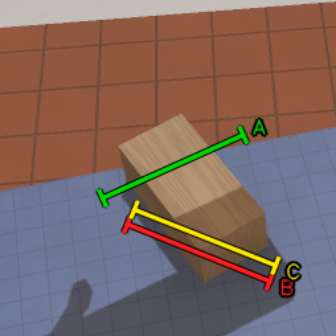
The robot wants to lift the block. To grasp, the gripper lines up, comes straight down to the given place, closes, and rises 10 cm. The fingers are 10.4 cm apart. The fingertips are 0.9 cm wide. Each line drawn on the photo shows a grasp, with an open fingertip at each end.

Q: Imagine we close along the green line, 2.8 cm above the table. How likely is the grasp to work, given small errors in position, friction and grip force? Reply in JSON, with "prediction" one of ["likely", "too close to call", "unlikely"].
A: {"prediction": "likely"}
